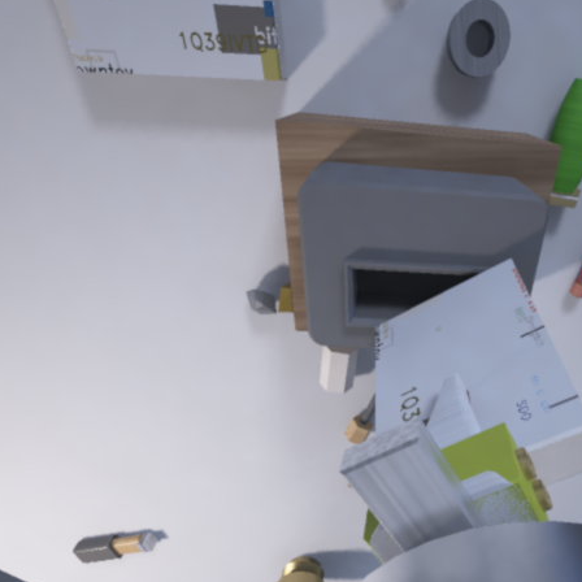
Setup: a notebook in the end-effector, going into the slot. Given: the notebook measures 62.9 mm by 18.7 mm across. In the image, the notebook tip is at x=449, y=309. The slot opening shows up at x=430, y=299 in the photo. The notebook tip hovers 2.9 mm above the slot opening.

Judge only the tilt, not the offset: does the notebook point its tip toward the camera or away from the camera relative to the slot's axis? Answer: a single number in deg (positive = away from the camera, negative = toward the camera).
-7
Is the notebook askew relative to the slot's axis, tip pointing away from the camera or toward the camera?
toward
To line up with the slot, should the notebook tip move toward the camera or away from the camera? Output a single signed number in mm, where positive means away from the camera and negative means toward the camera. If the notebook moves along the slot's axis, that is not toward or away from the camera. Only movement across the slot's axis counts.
-5.5
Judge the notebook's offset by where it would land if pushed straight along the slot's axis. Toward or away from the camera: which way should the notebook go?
Toward the camera
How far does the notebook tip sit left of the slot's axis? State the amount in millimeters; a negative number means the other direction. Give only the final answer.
-6.9
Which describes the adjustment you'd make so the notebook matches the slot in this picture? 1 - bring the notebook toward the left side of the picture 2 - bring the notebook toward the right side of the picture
1
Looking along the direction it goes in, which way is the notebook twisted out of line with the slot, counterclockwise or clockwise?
It's twisted 33° counterclockwise out of line.
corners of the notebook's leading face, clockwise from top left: x=377, y=326, x=510, y=259, x=523, y=292, x=397, y=353
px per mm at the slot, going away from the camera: 2.2
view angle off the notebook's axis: 32°
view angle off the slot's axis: 23°
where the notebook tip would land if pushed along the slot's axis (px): x=448, y=307
